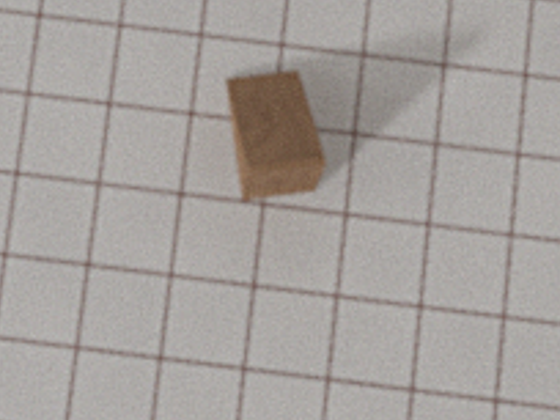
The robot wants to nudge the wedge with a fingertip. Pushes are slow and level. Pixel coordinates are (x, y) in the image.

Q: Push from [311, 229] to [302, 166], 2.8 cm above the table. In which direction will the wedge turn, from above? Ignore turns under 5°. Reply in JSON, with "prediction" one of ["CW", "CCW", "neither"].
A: {"prediction": "CCW"}
